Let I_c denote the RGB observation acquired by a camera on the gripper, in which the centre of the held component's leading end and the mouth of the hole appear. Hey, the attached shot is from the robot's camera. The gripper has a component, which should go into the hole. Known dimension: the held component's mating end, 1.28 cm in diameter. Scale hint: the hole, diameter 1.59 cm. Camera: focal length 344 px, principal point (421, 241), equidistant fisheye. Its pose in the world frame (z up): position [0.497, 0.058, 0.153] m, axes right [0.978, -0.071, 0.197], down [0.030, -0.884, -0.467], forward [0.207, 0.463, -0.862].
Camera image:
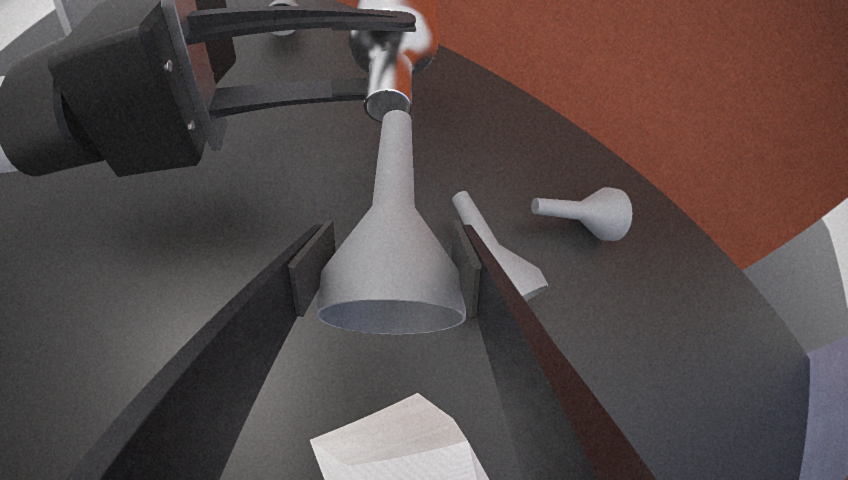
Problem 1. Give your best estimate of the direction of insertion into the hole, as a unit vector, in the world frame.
[0.05, 1.00, 0.04]
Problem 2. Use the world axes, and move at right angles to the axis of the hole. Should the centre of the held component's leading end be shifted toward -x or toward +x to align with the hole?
-x
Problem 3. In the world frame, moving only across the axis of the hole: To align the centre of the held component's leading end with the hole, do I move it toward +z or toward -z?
-z
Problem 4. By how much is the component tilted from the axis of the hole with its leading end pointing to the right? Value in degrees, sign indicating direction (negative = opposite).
0
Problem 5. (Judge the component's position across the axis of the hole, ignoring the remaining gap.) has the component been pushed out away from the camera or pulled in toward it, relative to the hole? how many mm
pulled in toward the camera, 3.0 mm
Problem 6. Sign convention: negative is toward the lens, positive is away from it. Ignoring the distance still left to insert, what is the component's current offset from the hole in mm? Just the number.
-3.0
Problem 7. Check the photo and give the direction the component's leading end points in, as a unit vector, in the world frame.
[0.05, 1.00, 0.04]
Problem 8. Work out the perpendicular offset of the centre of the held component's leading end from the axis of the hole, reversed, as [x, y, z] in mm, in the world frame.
[-3.7, 0.3, -3.3]
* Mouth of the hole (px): (387, 107)
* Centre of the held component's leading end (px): (397, 120)
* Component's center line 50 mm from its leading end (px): (392, 246)
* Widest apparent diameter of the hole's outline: 41 px
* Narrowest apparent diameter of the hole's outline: 30 px
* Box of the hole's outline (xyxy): [366, 92, 407, 121]
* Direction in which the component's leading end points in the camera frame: [-0.01, -0.90, 0.44]
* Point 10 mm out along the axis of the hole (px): (385, 125)
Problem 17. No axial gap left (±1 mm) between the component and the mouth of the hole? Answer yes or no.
No
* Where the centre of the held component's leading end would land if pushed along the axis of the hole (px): (398, 102)
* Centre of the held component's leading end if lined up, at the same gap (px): (385, 125)
